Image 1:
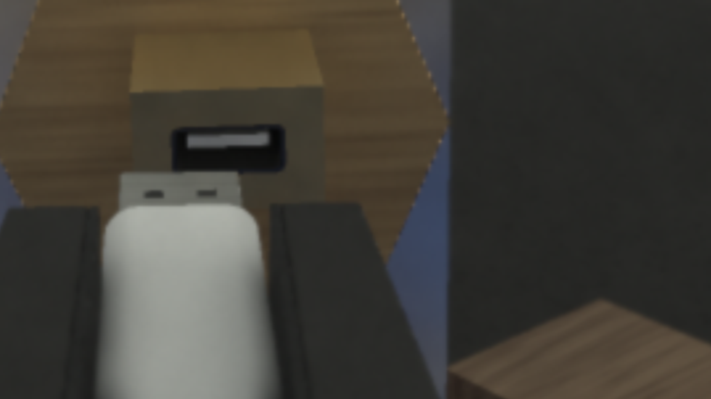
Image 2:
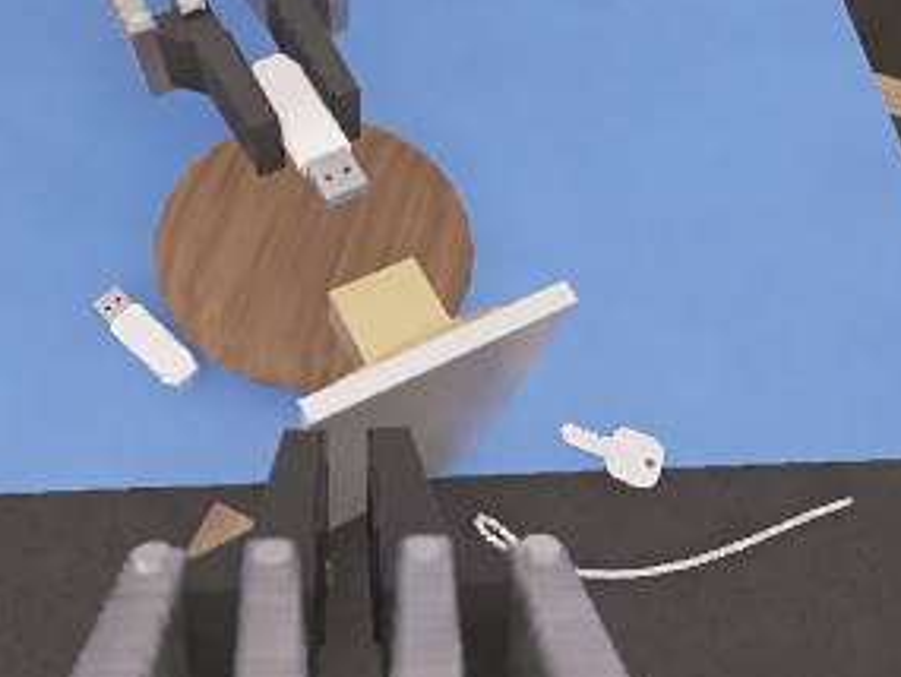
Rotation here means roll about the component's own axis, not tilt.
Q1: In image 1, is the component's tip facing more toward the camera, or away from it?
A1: Away
